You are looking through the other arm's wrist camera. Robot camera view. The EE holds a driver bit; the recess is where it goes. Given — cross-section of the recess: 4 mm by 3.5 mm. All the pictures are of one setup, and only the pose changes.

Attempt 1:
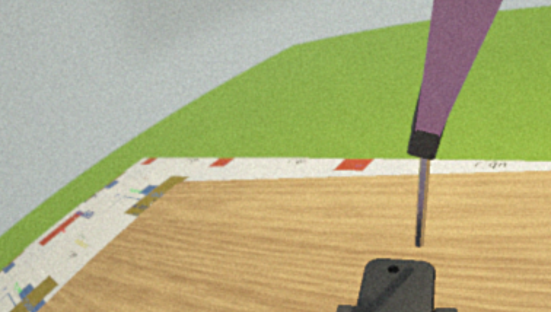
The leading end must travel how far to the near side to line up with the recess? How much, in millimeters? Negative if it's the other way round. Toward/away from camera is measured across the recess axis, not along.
+3.5

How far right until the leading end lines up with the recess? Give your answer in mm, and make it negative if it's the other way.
-7.9

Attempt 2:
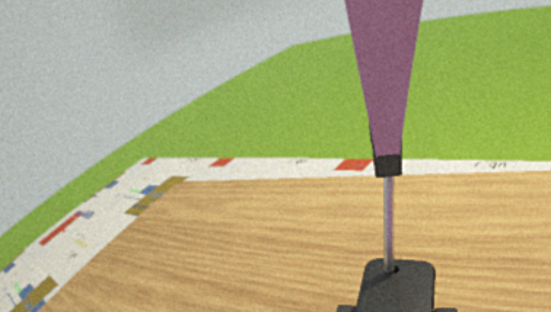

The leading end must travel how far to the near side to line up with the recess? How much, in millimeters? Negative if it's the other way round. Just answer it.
-1.6

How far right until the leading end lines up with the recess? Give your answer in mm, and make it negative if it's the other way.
+1.4

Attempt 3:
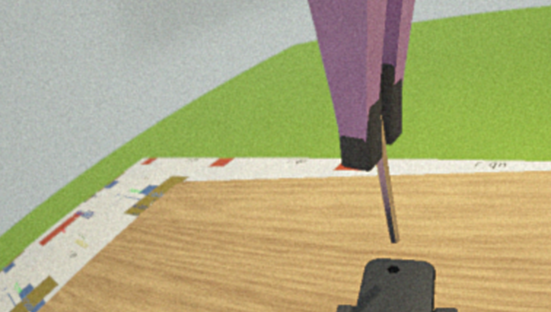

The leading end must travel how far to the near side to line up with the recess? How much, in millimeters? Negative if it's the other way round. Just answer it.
-1.0

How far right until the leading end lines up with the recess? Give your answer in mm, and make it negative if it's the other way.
-0.6

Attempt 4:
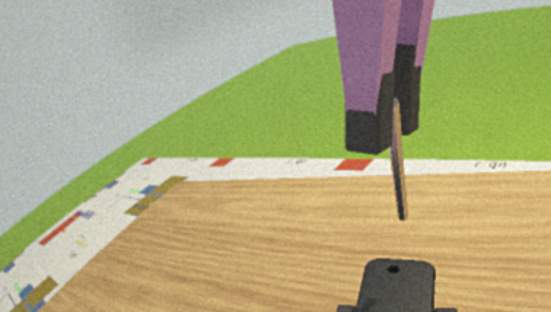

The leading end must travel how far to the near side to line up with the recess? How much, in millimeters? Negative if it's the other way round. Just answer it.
-1.1

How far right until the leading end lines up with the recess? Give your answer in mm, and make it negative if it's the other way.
-3.0

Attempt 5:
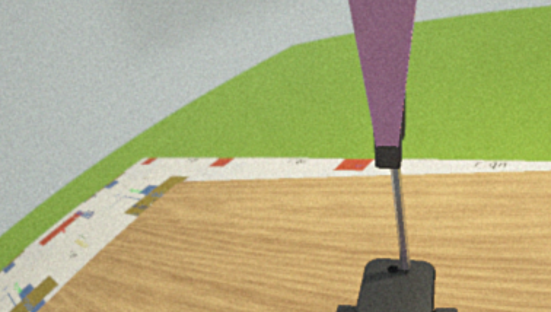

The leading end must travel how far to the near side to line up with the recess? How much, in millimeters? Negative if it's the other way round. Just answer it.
-0.4

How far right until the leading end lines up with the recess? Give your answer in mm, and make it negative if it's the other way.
-3.9

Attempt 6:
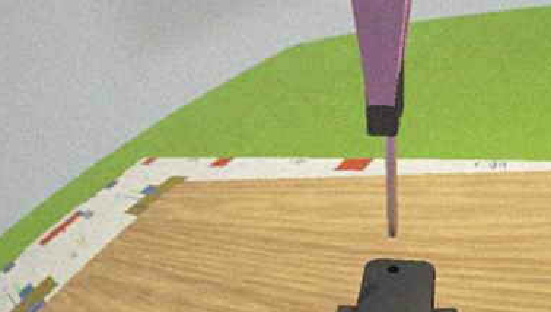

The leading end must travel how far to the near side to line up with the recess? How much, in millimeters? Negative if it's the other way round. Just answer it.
0.0

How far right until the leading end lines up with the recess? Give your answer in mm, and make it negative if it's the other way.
0.0

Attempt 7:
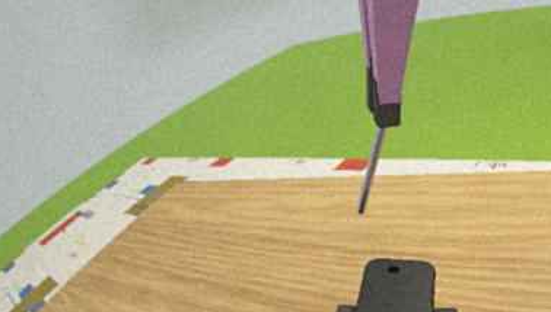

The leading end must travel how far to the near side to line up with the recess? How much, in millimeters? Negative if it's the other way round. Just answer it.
+25.8

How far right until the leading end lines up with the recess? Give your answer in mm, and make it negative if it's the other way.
+10.0

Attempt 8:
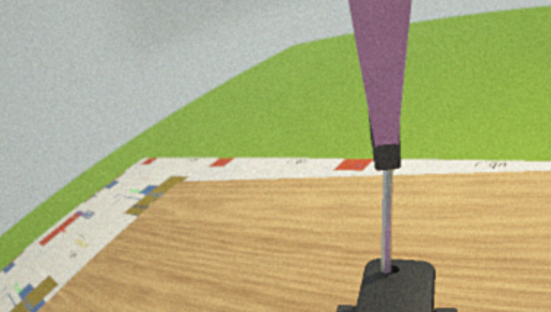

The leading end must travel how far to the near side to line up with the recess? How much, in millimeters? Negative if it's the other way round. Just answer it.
-1.5

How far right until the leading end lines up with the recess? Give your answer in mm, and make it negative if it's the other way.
+2.3
